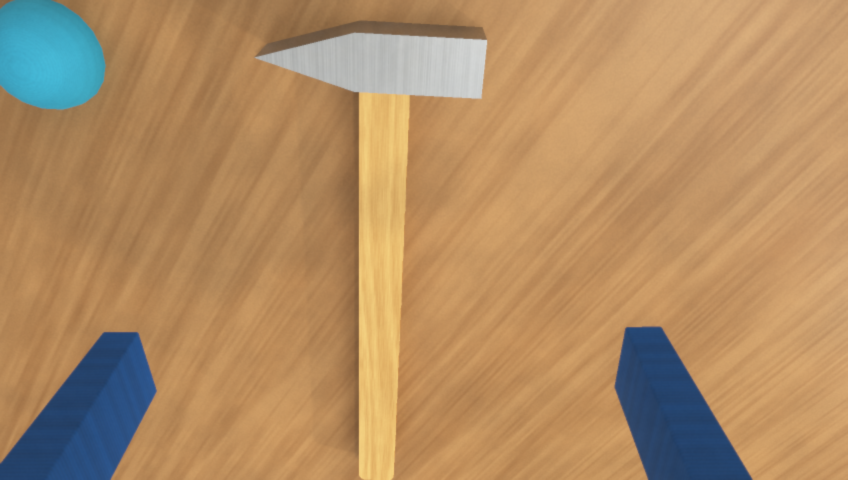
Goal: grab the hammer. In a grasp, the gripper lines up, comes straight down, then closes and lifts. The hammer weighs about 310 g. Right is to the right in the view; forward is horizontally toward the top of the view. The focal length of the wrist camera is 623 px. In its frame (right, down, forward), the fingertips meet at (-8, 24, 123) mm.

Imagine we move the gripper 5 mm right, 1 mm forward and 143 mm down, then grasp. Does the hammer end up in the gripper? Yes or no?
No

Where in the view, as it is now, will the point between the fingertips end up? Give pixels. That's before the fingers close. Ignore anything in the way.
(418, 114)

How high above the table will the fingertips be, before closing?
22 mm

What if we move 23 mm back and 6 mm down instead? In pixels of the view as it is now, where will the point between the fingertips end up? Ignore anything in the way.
(387, 421)
